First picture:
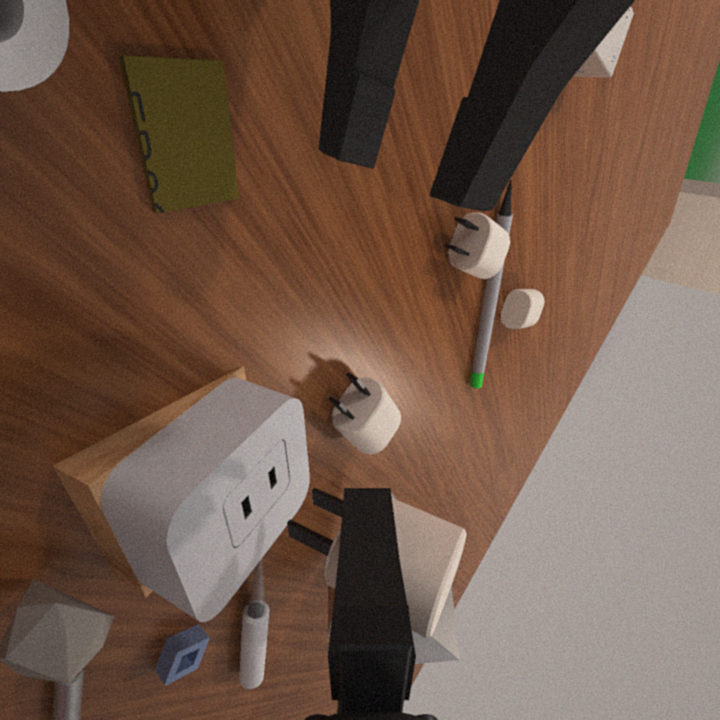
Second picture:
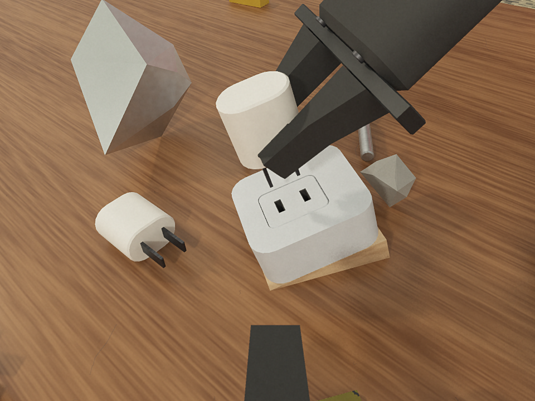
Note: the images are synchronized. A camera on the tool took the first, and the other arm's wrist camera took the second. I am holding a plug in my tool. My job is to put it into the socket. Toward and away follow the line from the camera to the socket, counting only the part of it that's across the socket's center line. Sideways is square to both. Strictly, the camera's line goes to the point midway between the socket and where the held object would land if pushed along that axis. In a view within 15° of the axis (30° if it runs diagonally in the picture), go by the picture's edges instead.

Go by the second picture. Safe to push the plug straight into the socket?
Yes. It's lined up and straight, so slide it straight in.
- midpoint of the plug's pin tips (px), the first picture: [301, 510]
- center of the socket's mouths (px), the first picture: [260, 492]
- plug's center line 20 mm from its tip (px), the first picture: [360, 539]
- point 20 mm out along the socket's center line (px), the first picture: [314, 518]
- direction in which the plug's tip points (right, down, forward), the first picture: [-0.88, -0.27, 0.39]
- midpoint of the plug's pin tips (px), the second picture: [283, 177]
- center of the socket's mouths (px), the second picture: [292, 200]
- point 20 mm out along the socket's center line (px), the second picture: [280, 169]
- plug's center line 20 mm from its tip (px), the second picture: [270, 143]
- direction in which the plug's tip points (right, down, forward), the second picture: [0.28, 0.67, 0.69]
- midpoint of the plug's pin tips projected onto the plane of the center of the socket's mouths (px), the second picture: [291, 200]
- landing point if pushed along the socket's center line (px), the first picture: [260, 491]
